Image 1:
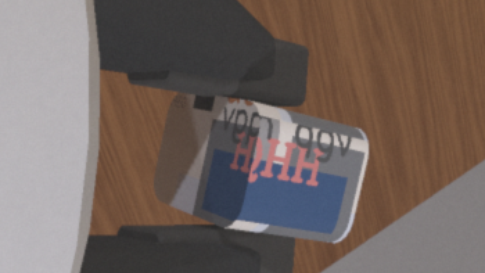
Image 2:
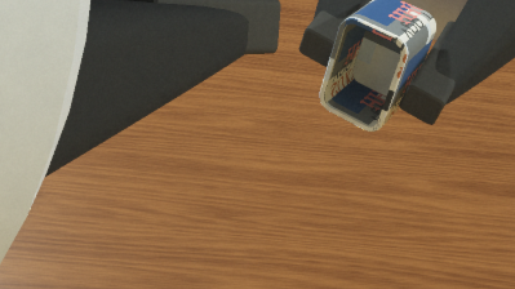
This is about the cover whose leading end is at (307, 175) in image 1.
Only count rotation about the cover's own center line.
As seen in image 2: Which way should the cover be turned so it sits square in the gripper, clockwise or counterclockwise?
clockwise

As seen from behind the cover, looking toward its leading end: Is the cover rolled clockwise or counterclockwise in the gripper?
clockwise

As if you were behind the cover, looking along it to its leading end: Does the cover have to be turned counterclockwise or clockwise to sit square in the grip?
counterclockwise

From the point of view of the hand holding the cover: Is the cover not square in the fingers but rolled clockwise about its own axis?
yes
